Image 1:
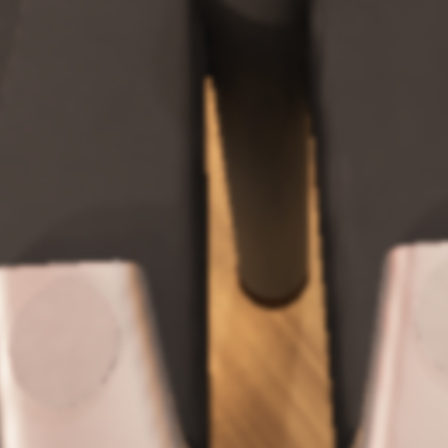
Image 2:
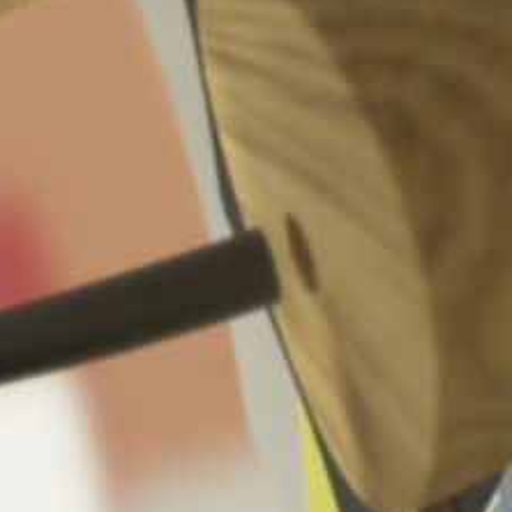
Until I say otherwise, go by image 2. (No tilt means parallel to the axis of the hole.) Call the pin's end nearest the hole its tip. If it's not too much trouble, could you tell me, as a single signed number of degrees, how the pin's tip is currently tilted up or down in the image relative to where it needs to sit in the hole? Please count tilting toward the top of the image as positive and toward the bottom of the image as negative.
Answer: -1.8°

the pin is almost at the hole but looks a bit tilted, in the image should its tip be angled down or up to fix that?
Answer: its tip should be angled up.

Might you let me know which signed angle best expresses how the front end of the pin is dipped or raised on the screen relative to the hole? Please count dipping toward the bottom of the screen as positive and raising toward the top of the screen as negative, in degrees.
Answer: +1.8°

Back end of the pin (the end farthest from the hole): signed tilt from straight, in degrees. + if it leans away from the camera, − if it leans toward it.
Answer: 1.9°
